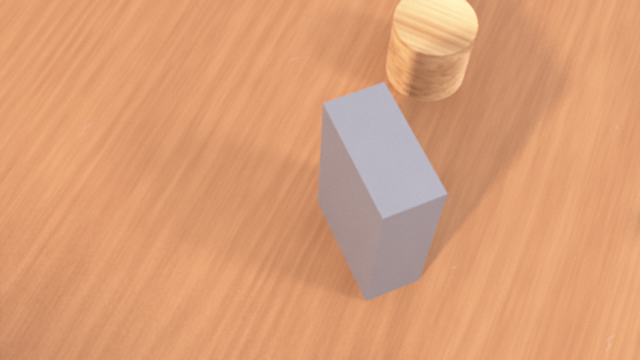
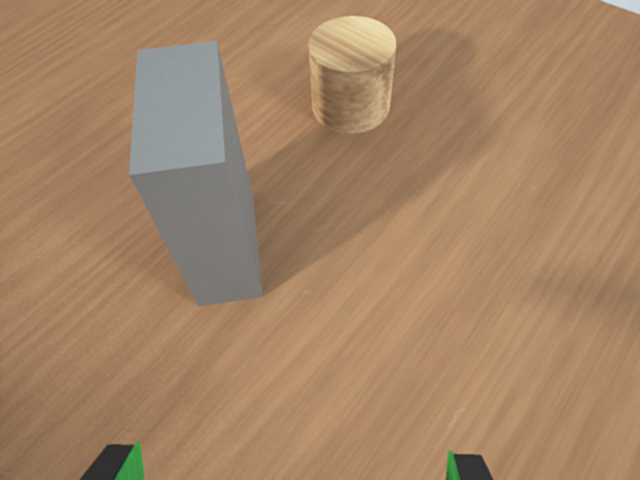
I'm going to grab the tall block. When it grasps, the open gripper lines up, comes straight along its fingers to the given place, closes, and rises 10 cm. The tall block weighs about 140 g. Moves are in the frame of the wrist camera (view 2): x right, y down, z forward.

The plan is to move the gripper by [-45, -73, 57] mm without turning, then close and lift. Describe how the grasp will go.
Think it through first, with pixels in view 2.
Open fingertips: [59, 148] and [253, 148]
Their height above the table: 90 mm
Way in: clear.
The fingers overlap it by 5 mm from their tips.
Width at the pads: 29 mm
Once gripped, the pads press on it about 10° from head-on.
Weight: about 140 g
Center of mass: [206, 186]
The pads can hold that.
Answer: It's held firmly, and lifts cleanly.

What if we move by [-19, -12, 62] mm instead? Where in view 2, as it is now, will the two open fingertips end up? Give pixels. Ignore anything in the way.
[146, 341] and [337, 345]
